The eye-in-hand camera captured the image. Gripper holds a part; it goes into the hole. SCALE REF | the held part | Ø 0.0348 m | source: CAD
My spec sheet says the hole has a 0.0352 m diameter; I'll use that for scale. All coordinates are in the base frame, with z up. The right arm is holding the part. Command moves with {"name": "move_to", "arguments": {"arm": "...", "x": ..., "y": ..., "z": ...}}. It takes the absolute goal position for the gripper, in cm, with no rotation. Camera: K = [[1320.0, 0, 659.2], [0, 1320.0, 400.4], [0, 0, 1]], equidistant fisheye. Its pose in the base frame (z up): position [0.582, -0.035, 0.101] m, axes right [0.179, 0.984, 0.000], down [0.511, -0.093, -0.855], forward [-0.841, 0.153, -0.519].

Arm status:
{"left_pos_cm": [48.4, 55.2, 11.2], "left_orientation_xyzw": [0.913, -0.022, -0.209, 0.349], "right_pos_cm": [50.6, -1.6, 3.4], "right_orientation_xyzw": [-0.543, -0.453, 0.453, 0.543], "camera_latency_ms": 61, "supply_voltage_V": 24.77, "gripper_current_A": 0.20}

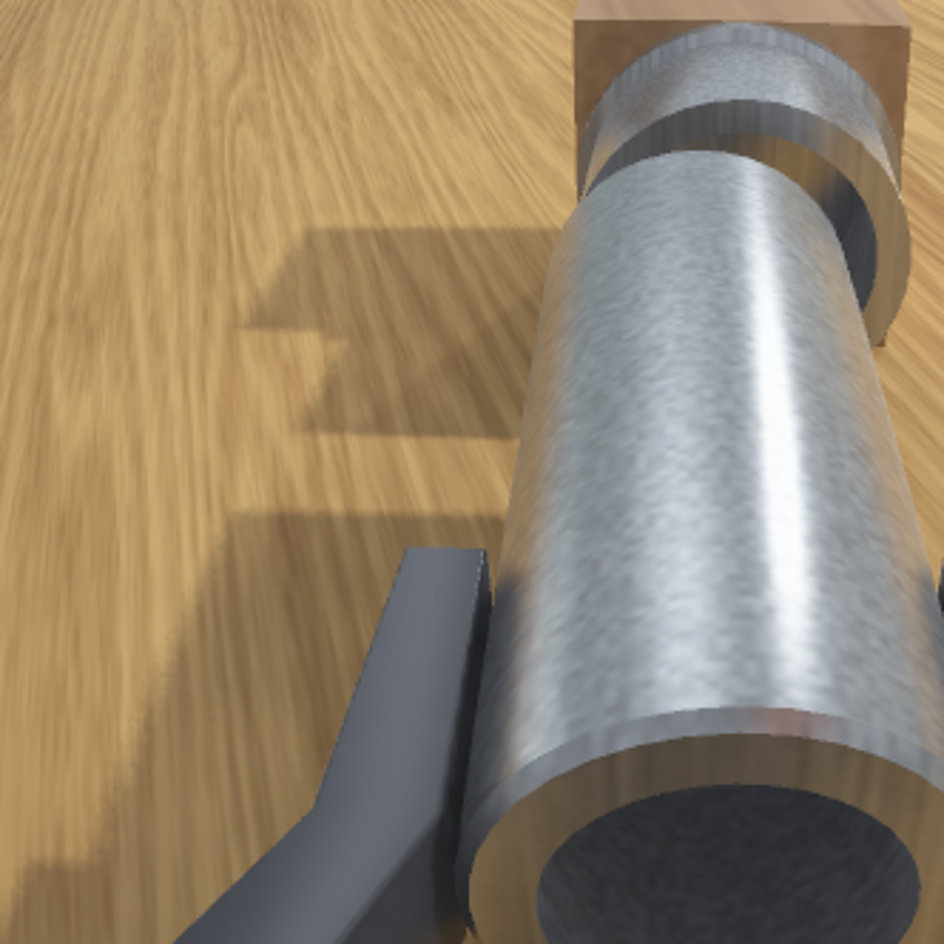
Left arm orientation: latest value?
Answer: [0.913, -0.022, -0.209, 0.349]
